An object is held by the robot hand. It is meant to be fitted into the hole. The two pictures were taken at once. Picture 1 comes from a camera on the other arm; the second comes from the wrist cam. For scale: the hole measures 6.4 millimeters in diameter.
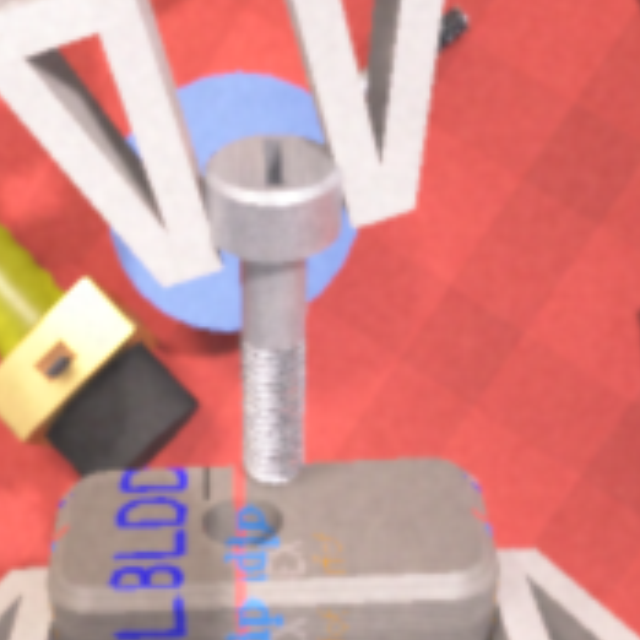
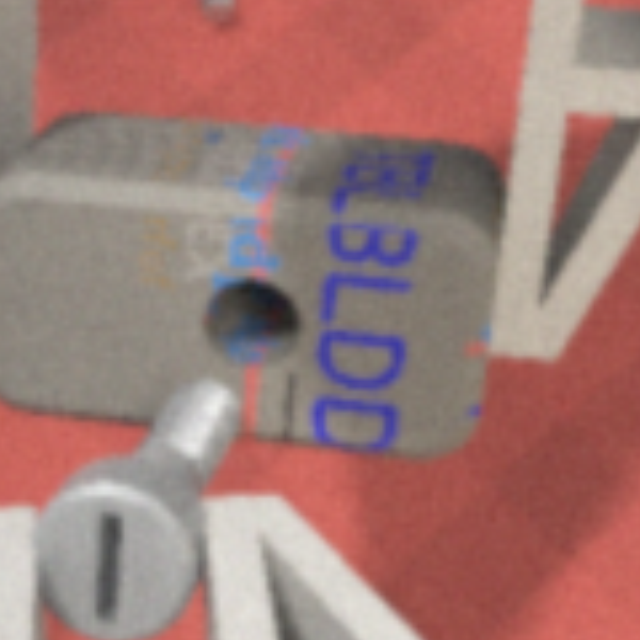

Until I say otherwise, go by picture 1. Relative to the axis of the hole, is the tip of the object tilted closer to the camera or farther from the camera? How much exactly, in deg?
5 deg farther
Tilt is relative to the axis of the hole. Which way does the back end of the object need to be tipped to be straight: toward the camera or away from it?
The back end needs to be tipped away from the camera.
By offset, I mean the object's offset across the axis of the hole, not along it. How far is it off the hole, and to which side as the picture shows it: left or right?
2.7 mm to the right
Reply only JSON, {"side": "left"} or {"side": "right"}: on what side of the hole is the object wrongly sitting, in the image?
{"side": "right"}
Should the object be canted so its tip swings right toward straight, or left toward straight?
Right
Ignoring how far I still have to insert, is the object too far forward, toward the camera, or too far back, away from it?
It's too far back.
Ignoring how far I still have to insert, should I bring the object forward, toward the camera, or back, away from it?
I should bring it forward.
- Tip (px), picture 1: [273, 464]
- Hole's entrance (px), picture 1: [242, 521]
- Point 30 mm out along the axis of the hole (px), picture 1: [221, 150]
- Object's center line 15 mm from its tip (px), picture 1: [273, 309]
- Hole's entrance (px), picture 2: [252, 324]
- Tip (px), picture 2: [205, 414]
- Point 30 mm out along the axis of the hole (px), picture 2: [163, 535]
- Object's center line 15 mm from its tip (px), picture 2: [156, 492]
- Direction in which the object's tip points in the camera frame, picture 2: [0.28, -0.34, 0.90]
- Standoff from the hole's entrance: 0.8 mm
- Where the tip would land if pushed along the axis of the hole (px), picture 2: [207, 409]
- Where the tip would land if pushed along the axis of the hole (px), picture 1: [273, 473]
